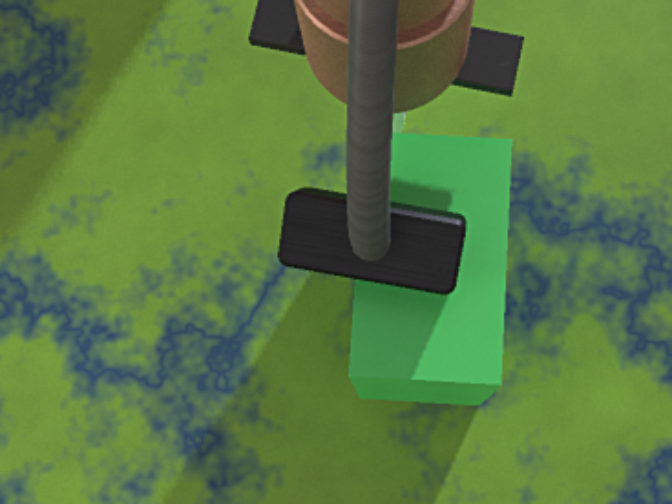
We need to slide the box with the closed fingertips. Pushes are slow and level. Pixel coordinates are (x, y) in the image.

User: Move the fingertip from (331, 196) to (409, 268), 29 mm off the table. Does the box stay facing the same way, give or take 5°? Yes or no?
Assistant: No
